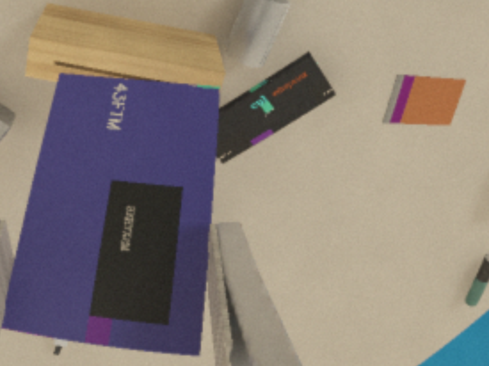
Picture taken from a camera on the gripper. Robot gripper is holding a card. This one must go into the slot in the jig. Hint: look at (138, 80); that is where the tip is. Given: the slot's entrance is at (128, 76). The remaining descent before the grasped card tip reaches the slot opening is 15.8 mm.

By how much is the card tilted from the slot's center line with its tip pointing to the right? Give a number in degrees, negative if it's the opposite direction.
+5
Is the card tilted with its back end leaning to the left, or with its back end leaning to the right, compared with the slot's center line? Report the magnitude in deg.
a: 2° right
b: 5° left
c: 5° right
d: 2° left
b
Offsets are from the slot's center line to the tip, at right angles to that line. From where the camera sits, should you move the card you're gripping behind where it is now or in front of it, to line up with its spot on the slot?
Behind
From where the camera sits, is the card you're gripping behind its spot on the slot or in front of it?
In front
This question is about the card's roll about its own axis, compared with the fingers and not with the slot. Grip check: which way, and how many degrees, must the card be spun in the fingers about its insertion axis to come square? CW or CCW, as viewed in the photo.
CW 2°
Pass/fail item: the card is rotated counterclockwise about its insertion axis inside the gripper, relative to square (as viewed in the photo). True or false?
True
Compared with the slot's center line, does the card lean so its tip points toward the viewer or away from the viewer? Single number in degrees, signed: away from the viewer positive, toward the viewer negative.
-29
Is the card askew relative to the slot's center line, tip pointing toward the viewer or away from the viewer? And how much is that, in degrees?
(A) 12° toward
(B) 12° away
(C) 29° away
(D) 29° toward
D
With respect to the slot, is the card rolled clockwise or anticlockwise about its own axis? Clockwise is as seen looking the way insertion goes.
anticlockwise
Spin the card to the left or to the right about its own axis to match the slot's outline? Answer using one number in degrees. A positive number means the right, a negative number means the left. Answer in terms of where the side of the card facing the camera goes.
+11
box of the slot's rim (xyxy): [55, 60, 200, 91]
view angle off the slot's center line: 27°
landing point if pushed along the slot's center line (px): (139, 59)
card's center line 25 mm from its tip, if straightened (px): (136, 119)
